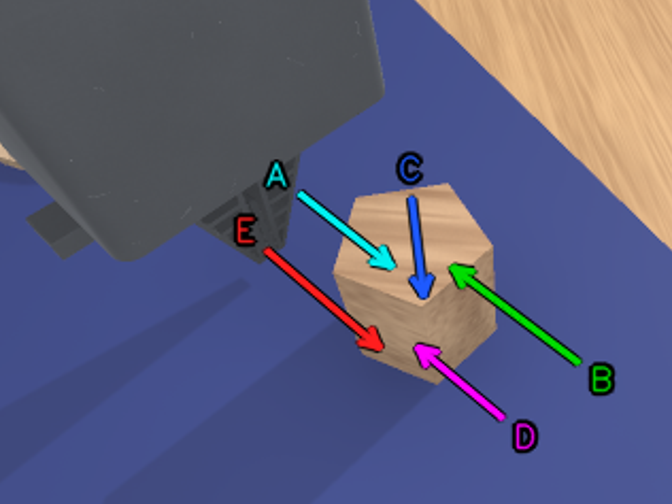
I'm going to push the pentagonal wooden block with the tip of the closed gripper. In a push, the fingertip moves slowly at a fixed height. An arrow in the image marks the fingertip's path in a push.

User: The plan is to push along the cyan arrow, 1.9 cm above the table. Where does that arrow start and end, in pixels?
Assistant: From [300, 194] to [390, 265]

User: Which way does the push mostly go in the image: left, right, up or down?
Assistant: right

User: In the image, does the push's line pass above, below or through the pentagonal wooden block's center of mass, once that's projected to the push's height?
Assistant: Through it

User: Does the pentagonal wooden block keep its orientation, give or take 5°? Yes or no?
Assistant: Yes
